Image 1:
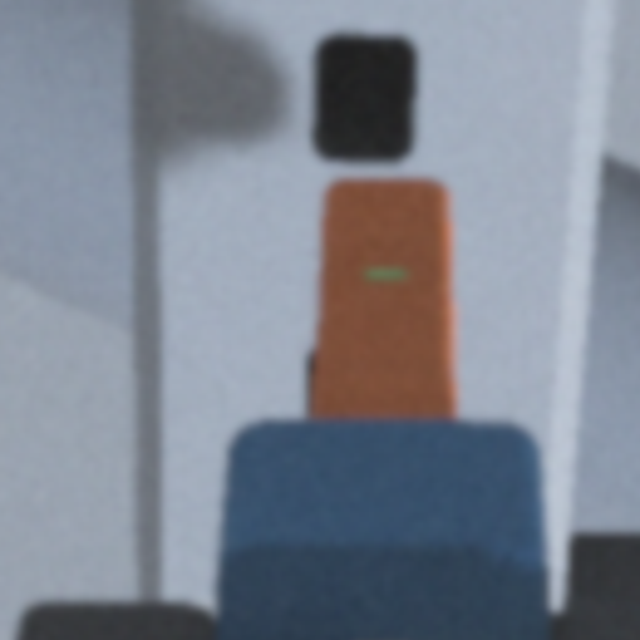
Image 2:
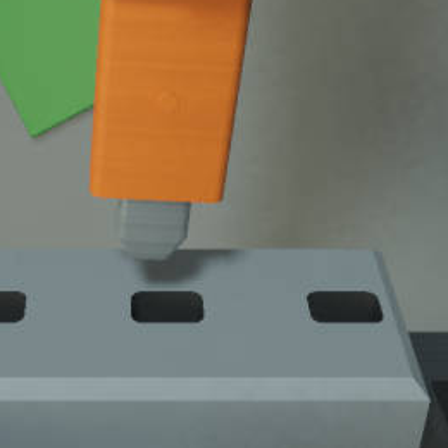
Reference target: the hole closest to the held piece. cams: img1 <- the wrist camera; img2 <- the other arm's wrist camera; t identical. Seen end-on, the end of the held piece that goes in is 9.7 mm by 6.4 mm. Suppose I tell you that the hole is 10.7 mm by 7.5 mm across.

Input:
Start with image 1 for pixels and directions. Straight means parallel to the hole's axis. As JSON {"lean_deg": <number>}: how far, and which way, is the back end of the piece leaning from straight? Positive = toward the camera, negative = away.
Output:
{"lean_deg": 4}
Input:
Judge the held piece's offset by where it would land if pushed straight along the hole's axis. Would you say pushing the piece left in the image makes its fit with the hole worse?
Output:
No
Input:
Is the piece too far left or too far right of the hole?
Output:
right
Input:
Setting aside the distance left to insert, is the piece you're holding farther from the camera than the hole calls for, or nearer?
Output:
Farther
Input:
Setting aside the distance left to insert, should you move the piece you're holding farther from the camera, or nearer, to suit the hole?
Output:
Nearer
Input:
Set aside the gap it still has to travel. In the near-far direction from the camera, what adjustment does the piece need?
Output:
Move it nearer the camera.
